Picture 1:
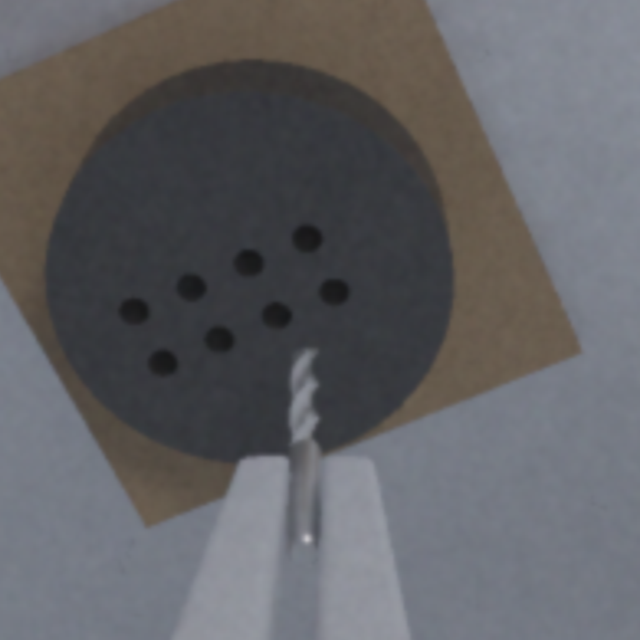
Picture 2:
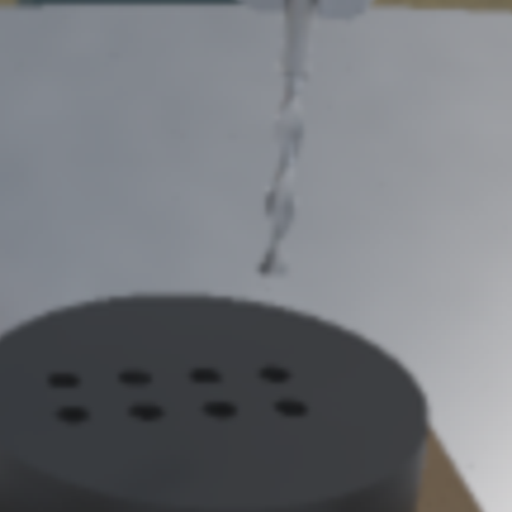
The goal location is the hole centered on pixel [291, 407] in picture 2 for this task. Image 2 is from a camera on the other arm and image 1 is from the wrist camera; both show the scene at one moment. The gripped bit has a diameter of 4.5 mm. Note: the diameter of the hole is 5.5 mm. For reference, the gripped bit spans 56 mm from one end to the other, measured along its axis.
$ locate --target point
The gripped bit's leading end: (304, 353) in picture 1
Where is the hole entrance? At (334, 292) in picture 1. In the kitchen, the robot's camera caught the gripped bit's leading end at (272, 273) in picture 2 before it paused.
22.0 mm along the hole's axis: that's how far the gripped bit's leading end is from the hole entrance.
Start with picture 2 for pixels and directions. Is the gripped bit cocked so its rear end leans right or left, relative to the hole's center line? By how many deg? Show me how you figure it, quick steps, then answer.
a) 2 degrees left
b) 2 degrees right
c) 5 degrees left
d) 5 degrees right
Leading end at (272, 273)
30 mm back along its center line: (293, 79)
If it were straight, that would be at (285, 79)
The difference has a component of 7.1 px right
At about 7.07 px/mm, that's 7.1 / 7.07 = 1.0 mm
Its rear end leans asin(1.0 / 30) = 2° that way, so its leading end points left
Final answer: b

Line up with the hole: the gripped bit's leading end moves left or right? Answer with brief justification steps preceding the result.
Leading end at (272, 273), hole at (291, 407)
Gap along the axis ≈ 22.0 mm
Pushed straight in, it lands at (261, 404)
Its miss has a component of 29.7 px left
Scale that way ≈ 6.43 px/mm
Offset = 29.7 / 6.43 = 4.6 mm
Final answer: Right
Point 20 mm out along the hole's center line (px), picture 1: (332, 344)
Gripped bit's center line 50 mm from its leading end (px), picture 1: (304, 525)
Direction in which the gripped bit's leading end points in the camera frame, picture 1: [-0.05, -0.30, 0.95]
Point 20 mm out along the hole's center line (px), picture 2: (302, 289)
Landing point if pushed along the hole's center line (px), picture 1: (308, 294)

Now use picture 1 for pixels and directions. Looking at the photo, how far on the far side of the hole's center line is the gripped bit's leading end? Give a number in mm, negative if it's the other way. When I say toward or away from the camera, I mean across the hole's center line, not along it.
+0.8
